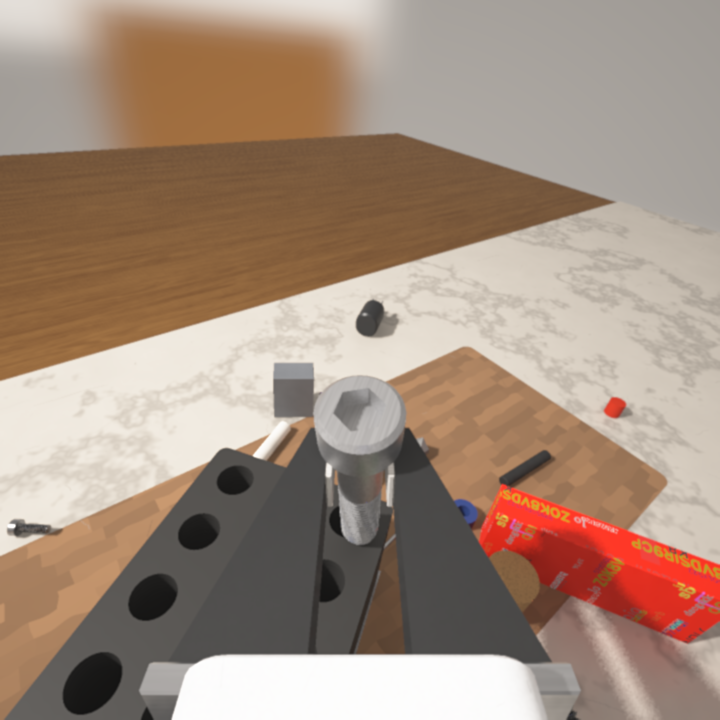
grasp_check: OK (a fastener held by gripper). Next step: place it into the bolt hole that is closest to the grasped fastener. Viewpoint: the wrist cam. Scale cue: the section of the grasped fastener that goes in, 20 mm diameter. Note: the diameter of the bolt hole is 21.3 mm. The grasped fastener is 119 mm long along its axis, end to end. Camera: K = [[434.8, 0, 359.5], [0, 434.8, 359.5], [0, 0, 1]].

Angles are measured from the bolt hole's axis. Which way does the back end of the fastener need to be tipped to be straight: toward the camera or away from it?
The back end needs to be tipped away from the camera.
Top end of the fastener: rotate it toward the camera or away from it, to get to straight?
Away
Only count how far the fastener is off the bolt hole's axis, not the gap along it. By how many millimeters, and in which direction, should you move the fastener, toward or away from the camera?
5.5 mm away from the camera
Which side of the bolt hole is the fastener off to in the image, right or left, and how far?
Right, 7.1 mm
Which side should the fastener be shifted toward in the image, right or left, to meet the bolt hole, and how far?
Left, 7.1 mm
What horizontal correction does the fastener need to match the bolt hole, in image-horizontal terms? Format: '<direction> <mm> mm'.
left 7.1 mm
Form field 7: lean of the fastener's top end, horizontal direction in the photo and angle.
Left, 3.6°
